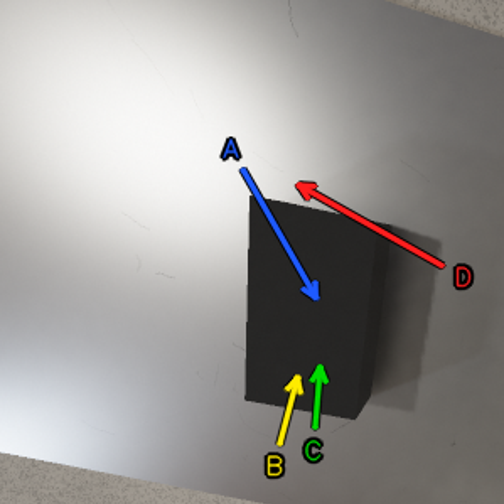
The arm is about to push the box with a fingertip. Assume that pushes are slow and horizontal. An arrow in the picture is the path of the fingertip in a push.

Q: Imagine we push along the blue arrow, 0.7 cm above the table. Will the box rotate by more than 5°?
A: Yes
